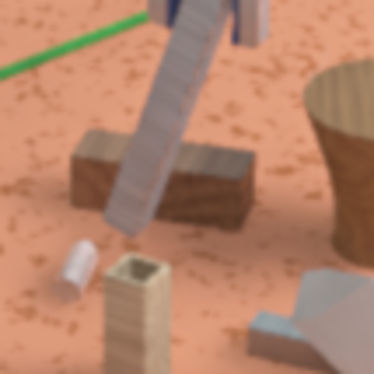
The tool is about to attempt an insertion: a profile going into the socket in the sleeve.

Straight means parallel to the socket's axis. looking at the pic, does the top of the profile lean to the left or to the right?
right
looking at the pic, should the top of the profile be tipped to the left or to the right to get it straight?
left
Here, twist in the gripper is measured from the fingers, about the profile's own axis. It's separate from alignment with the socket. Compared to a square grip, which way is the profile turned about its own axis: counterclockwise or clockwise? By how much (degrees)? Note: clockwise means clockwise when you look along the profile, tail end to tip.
Can't tell exactly from this view: somewhere between 14° clockwise and 29° counterclockwise. A closer look or another angle would help.
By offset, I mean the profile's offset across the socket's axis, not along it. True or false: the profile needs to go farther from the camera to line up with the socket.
True
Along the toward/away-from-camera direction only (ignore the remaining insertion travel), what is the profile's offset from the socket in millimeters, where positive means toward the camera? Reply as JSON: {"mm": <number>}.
{"mm": 12}
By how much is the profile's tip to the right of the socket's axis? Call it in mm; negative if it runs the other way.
-3
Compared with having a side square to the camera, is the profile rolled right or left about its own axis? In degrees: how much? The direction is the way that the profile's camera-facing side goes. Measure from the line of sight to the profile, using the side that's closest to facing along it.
Unclear from this view: probably between 46° left and 4° left. A closer look or another angle would help.
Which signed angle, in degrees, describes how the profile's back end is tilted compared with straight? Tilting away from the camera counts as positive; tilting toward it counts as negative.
-10°
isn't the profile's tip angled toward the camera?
no
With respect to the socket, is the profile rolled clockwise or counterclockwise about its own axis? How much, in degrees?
Can't tell exactly from this view: probably between 6° clockwise and 37° counterclockwise. I'd look again from closer, or from another side.
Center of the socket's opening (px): (137, 269)
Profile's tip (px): (126, 221)
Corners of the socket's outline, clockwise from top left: (110, 272), (130, 255), (163, 265), (143, 282)
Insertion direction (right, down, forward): [0.02, 0.85, 0.52]
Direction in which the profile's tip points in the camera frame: [-0.25, 0.72, 0.65]
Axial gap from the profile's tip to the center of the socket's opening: 22 mm
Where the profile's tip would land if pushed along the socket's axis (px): (126, 292)
